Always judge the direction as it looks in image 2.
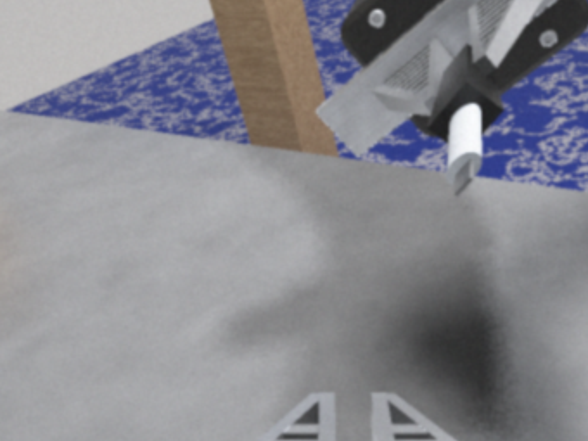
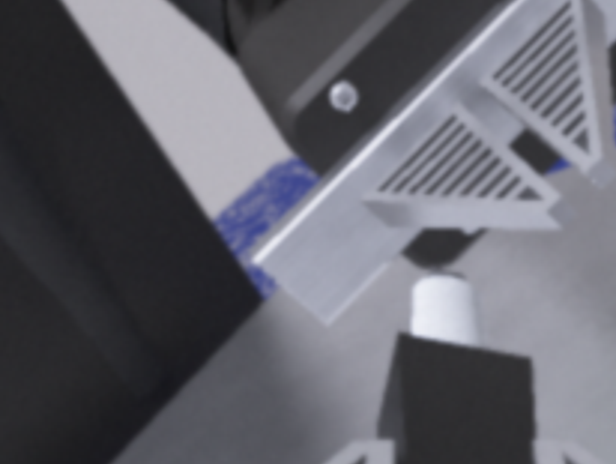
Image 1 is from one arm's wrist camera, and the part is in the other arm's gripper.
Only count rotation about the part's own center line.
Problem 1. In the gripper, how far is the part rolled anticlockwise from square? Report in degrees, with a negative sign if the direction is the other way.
-12.0
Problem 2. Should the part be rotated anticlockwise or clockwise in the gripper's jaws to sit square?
anticlockwise
